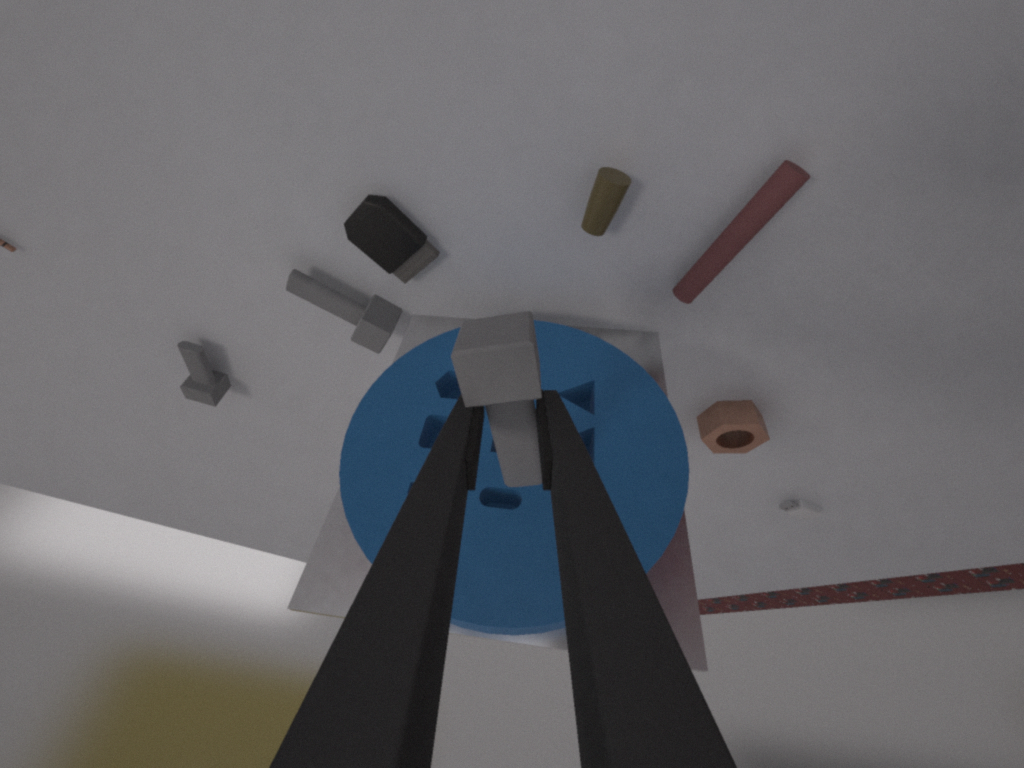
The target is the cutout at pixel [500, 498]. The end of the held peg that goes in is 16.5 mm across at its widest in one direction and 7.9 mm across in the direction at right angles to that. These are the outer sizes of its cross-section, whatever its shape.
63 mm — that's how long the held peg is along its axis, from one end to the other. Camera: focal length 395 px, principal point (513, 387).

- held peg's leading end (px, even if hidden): (525, 479)
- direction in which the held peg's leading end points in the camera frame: [0.17, 0.83, 0.53]
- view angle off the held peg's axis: 45°
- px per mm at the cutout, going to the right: 2.5
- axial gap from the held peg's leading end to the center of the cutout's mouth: 9.8 mm
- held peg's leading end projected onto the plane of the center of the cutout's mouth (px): (525, 490)

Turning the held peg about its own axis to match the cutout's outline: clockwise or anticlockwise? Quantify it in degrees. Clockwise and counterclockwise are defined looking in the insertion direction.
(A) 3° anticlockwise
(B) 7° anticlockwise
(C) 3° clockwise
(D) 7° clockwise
D

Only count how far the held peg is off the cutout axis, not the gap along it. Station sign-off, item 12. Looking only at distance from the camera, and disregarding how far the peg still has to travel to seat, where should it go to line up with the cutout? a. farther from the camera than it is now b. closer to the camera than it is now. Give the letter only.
b

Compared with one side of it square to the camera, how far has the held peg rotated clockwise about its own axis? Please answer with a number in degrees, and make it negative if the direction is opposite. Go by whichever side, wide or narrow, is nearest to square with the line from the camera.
9

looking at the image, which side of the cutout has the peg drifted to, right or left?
right

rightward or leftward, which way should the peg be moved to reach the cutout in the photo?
leftward

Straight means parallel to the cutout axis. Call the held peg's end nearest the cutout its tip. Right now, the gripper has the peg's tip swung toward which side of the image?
Right

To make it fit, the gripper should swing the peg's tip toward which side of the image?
Left

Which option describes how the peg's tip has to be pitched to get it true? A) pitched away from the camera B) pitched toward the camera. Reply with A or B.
A

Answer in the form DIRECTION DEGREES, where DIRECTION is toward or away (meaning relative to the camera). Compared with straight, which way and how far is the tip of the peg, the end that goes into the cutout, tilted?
toward 19
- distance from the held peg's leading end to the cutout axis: 10.5 mm
